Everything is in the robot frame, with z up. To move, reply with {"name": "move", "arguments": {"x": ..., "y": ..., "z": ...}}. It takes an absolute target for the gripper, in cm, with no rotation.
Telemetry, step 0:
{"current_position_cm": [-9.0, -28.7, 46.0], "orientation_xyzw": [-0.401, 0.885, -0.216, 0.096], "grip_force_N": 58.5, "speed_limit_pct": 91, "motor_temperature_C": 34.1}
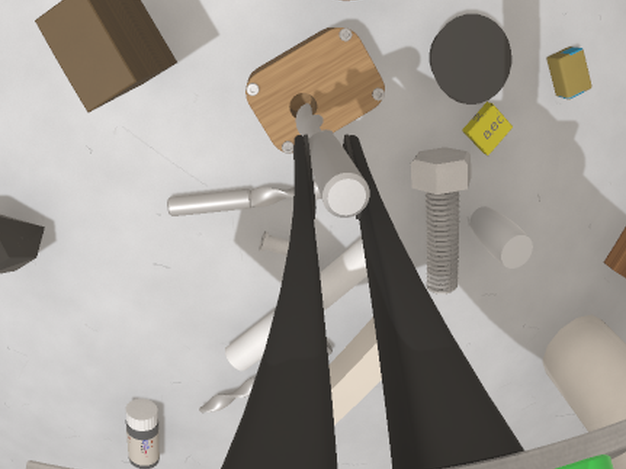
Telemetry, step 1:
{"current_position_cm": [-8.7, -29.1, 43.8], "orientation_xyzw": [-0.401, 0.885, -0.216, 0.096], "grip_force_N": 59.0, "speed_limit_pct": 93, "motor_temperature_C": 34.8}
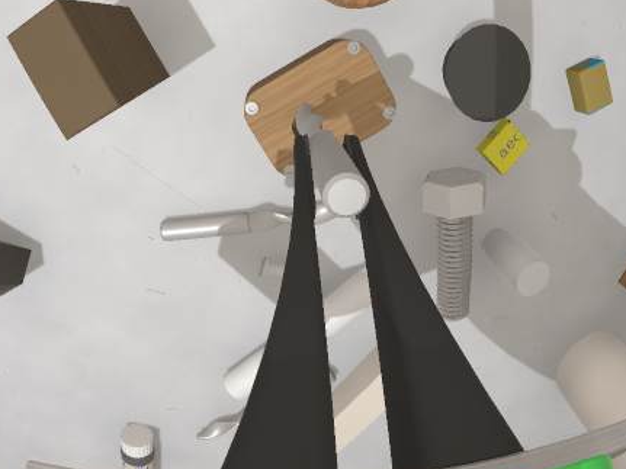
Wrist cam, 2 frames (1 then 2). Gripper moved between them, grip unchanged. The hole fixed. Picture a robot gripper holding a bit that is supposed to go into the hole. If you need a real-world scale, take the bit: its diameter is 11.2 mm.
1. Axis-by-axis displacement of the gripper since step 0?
[0.3, -0.4, -2.2]
